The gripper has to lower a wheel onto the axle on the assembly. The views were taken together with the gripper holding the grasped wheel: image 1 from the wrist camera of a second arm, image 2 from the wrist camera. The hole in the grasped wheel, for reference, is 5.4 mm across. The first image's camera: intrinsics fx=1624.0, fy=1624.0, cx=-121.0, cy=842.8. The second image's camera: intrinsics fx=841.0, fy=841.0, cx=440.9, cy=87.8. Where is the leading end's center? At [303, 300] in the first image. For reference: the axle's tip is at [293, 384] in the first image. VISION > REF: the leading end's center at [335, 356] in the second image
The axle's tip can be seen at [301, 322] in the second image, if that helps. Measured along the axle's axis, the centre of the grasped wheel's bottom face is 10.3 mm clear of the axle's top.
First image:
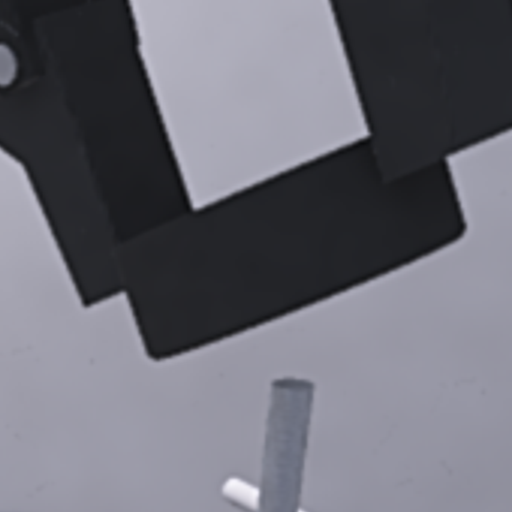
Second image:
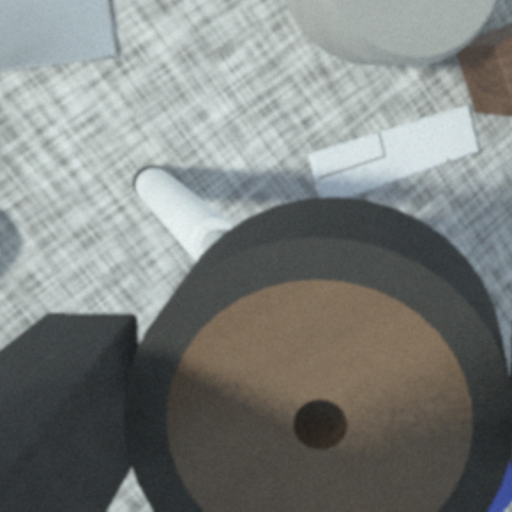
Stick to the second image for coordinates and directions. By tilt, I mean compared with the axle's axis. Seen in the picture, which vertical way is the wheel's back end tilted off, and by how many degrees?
Down, 8°

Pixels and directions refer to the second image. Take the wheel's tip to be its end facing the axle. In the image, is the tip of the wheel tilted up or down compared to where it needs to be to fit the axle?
up

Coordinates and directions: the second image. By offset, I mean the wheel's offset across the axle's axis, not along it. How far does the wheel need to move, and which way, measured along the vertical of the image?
1.1 mm toward the top

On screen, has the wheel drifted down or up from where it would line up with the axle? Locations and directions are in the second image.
Down
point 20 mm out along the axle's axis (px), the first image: [314, 211]
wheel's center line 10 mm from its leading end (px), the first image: [277, 216]
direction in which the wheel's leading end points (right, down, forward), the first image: [0.38, 0.89, 0.25]
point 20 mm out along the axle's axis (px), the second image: [357, 375]
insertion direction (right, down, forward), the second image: [-0.44, -0.02, 0.90]
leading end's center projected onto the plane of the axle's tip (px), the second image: [308, 330]
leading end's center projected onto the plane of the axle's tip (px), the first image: [292, 387]

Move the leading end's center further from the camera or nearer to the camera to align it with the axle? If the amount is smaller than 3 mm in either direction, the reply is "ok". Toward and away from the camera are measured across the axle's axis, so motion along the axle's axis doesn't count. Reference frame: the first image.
ok

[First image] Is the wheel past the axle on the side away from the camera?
No
